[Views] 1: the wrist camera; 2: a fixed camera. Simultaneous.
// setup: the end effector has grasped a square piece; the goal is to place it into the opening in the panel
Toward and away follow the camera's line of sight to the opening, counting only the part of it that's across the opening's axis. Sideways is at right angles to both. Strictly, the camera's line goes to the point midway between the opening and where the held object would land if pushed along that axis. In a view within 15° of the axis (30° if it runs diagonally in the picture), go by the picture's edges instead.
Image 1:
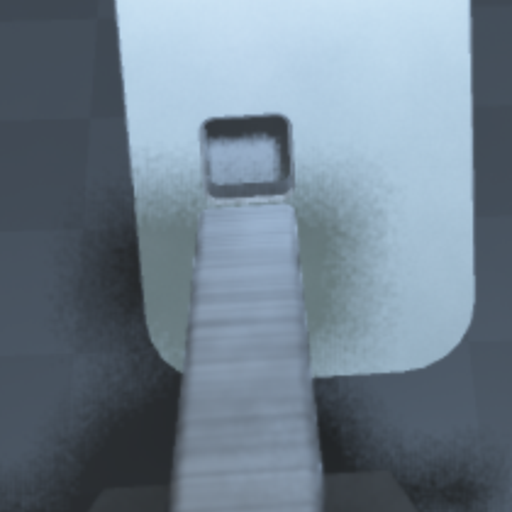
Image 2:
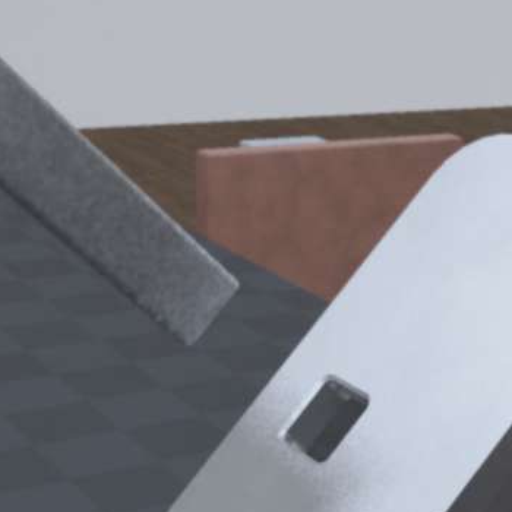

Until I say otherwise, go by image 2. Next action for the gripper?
It's lined up and straight, so slide it straight in.
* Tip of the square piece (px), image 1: (249, 251)
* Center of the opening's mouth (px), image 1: (247, 159)
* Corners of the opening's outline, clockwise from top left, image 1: (202, 121), (287, 116), (291, 196), (208, 201)
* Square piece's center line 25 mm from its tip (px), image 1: (249, 334)
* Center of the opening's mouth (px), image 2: (323, 418)
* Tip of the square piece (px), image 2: (195, 304)
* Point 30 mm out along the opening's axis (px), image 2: (226, 331)
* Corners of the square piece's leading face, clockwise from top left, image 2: (201, 262), (242, 283), (189, 349), (150, 325)
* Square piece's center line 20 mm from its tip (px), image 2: (117, 234)
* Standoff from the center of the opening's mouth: 39 mm
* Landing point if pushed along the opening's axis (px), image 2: (323, 419)
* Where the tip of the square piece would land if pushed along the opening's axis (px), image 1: (249, 160)
